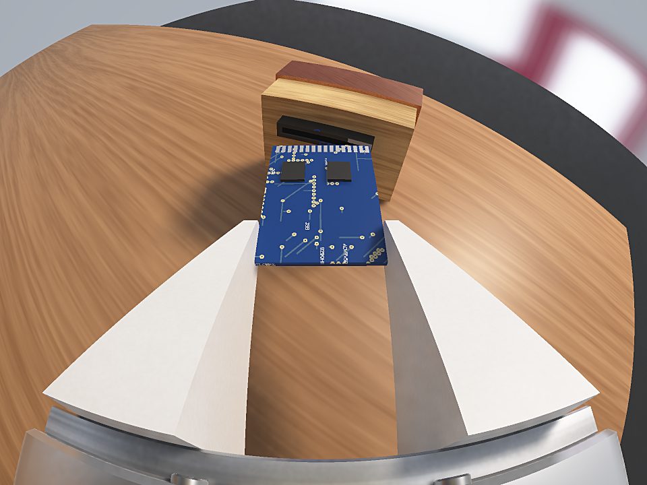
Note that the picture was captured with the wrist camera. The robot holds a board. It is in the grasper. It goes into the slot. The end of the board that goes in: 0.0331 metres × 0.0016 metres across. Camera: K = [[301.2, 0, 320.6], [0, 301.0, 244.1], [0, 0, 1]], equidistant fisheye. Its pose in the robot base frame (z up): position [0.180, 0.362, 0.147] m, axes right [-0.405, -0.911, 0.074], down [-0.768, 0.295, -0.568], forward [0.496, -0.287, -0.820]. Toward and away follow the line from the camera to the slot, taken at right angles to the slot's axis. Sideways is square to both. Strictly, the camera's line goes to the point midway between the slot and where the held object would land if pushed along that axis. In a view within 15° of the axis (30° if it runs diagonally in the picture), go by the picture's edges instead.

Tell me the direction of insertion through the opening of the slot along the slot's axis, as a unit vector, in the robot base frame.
[0.75, -0.66, 0.00]
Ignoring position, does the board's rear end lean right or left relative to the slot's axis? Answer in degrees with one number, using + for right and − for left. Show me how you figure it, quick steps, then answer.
Leading end at [321, 146]
30 mm back along its center line: [321, 213]
If it were straight, that would be at [288, 207]
The difference has a component of 31.7 px right
At about 3.62 px/mm, that's 31.7 / 3.62 = 8.8 mm
Its rear end leans asin(8.8 / 30) = 17° that way, so its leading end points left
Answer: 17
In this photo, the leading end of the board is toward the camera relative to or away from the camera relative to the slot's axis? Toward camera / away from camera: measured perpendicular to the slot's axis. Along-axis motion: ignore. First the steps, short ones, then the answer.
Leading end at [321, 146], slot at [322, 139]
Gap along the axis ≈ 12.2 mm
Pushed straight in, it lands at [330, 128]
Its miss has a component of 13.3 px toward the camera
Scale that way ≈ 2.1 px/mm
Offset = 13.3 / 2.1 = 6.3 mm
Answer: Toward
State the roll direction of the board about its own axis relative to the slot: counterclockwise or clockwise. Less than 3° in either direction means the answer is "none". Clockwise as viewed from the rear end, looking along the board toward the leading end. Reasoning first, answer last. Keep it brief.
Across its leading end, its midline runs from [273, 147] to [369, 147]
Matched to the slot, that would run from [272, 144] to [368, 149]
So it's rolled about 4° counterclockwise
Answer: Counterclockwise
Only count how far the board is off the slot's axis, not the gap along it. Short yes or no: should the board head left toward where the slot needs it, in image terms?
Yes
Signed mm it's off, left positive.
-0.9 mm
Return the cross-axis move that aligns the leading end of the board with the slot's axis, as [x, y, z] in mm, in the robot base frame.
[1.9, 2.2, -5.7]
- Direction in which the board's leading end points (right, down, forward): [0.00, -0.83, 0.55]
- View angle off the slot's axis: 37°
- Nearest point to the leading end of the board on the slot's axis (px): [312, 157]
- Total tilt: 18°
